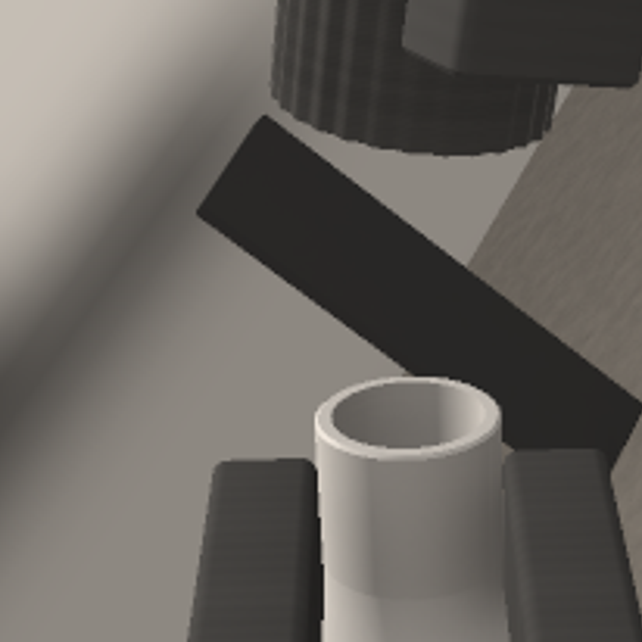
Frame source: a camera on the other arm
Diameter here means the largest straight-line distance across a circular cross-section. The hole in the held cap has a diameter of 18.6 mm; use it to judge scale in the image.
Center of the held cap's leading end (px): [411, 102]
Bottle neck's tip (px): [408, 414]
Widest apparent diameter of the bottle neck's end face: 187 px
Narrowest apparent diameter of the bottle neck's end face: 81 px
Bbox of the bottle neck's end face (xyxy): [314, 374, 501, 456]
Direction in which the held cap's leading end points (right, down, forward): [-0.12, 0.84, 0.53]
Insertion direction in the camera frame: [0.03, 0.88, 0.48]
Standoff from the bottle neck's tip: 31.1 mm
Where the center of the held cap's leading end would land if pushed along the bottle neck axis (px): [422, 436]
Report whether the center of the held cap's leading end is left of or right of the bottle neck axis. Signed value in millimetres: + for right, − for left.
1.2
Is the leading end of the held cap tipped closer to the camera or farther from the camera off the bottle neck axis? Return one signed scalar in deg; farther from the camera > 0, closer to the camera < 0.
3.3
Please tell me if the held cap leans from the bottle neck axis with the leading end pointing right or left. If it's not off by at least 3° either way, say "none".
Left
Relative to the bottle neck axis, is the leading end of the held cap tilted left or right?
Left
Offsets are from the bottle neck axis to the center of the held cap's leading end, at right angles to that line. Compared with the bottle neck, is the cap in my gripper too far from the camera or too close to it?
It's too close to the camera.
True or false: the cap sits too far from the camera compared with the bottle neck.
False
